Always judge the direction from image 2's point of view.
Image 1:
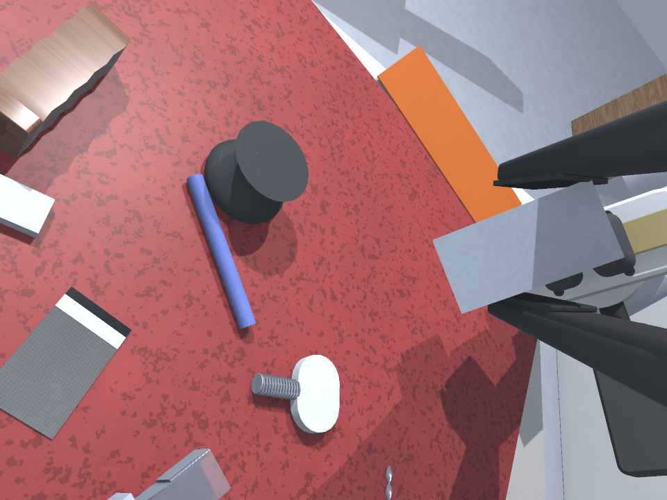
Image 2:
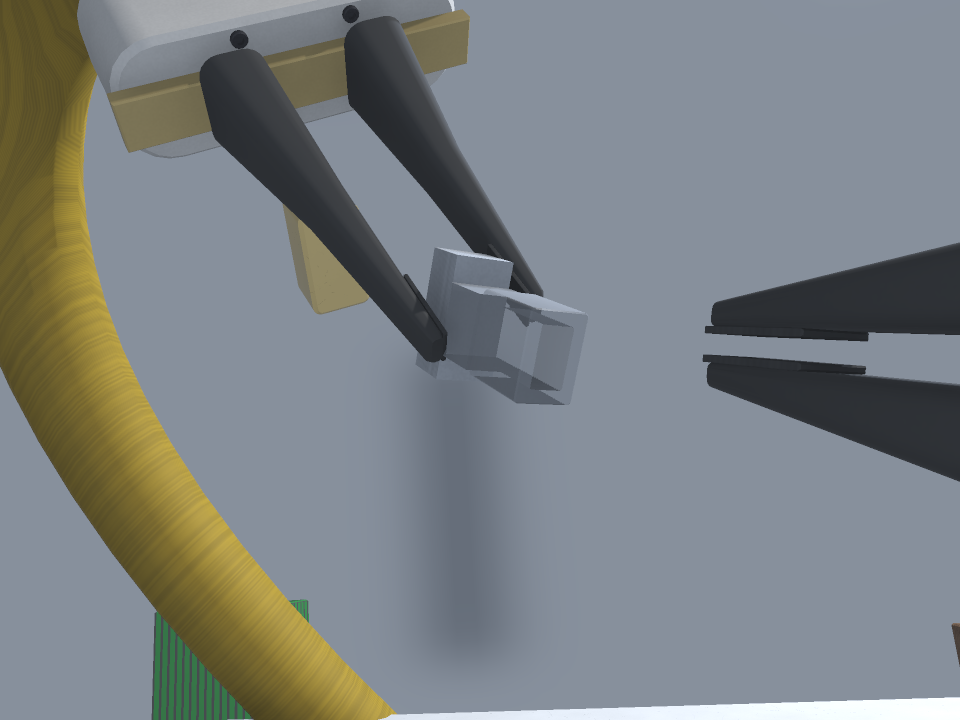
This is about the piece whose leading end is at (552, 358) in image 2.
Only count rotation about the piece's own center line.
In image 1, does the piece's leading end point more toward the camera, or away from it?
Away
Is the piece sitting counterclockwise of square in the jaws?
No
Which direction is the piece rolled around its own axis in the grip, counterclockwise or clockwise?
Clockwise
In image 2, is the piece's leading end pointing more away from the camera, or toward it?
Toward
